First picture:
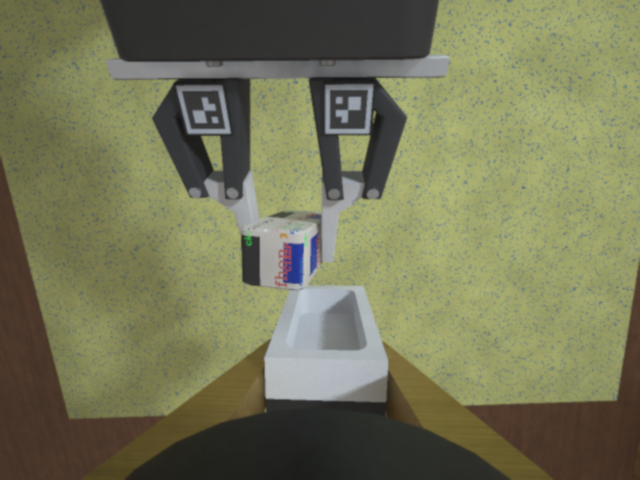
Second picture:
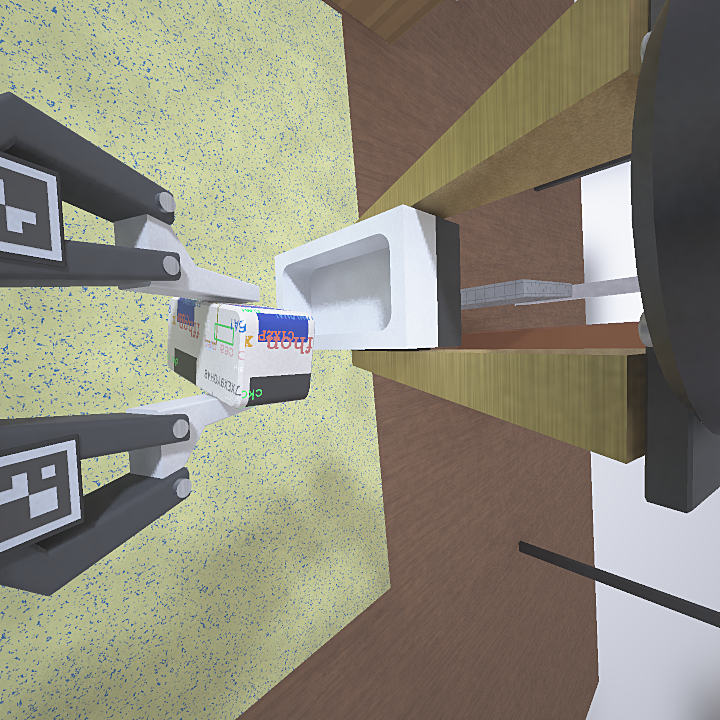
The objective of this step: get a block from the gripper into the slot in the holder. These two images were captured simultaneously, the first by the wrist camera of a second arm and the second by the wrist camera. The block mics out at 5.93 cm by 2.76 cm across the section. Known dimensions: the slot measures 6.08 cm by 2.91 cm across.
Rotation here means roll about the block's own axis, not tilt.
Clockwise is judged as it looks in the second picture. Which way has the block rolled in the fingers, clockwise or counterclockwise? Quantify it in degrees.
9.7° clockwise
